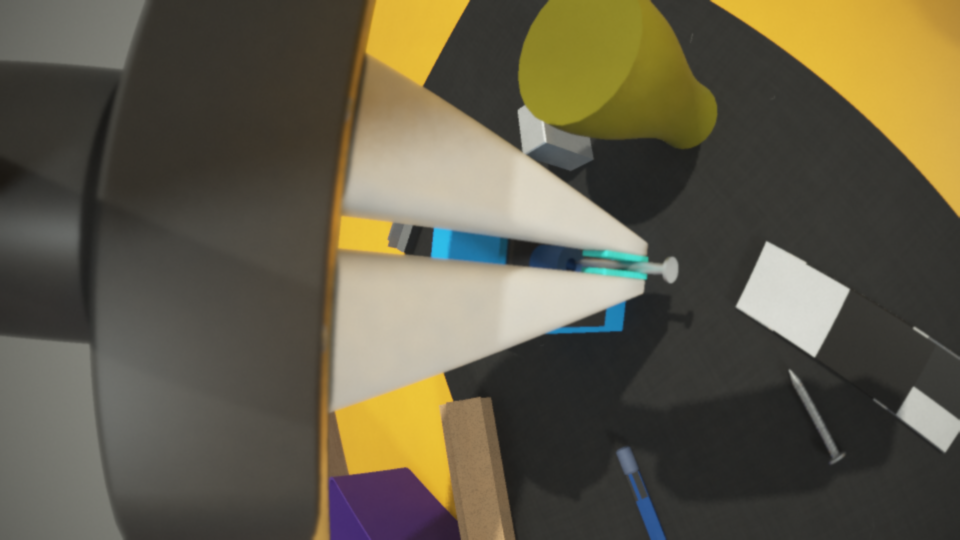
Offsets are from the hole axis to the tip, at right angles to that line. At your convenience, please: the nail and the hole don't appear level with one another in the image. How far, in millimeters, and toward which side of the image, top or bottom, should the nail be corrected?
Toward the bottom, 1 mm
